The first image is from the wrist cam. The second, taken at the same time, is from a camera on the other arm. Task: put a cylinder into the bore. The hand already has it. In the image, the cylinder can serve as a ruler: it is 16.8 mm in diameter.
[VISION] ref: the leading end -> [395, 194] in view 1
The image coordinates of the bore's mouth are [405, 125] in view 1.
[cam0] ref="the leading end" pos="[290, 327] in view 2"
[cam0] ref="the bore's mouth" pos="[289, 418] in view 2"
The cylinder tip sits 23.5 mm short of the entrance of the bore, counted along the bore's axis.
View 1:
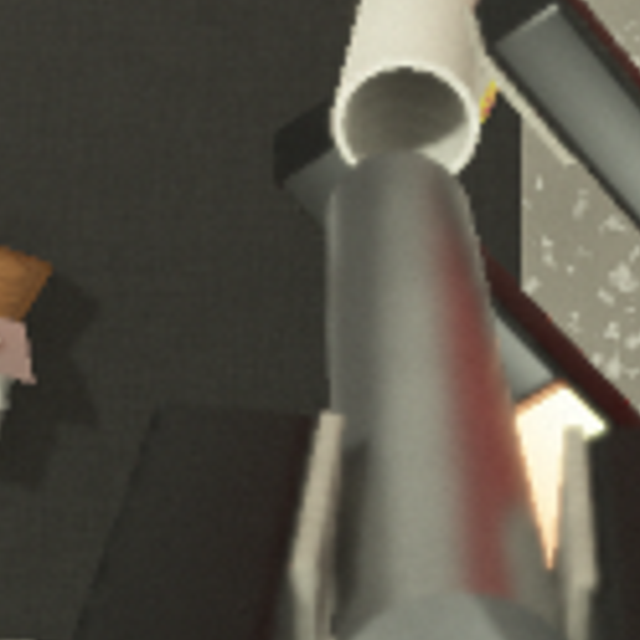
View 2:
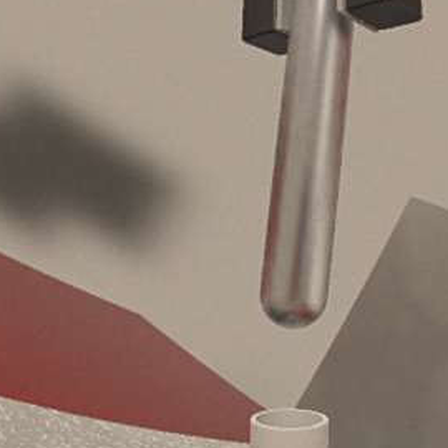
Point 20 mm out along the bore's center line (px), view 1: [397, 183]
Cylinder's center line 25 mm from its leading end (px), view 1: [405, 276]
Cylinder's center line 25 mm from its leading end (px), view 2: [300, 227]
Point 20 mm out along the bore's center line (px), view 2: [289, 341]
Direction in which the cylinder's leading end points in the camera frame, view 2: [-0.11, 0.98, -0.17]
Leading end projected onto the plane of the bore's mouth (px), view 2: [289, 418]
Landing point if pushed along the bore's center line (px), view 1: [405, 124]
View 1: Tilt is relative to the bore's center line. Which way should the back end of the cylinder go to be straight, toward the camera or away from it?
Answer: Away from the camera, by 3°.
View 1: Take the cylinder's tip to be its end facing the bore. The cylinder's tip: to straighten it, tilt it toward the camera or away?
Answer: Toward, by 3°.
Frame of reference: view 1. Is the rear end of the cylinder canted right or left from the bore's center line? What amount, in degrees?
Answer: 5° right
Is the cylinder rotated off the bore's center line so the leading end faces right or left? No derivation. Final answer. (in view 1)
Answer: Left
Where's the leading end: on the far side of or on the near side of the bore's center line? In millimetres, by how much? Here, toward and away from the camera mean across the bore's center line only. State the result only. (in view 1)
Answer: 0.1 mm to the near side
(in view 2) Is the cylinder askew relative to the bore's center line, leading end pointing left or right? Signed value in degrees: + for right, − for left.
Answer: -6
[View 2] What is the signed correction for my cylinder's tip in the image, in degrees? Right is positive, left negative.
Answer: 6°
